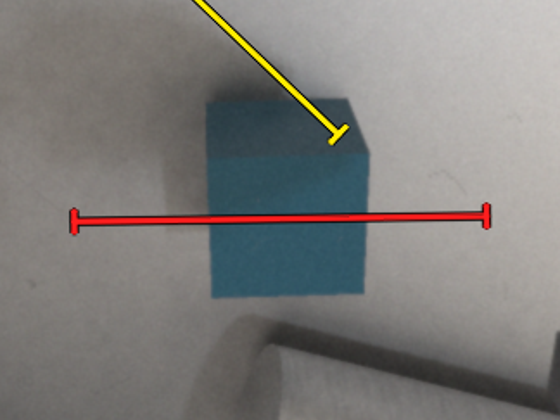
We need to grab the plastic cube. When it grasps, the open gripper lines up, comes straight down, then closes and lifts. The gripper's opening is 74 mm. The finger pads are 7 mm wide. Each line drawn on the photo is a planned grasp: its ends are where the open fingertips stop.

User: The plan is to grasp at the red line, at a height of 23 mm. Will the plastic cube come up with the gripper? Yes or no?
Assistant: Yes
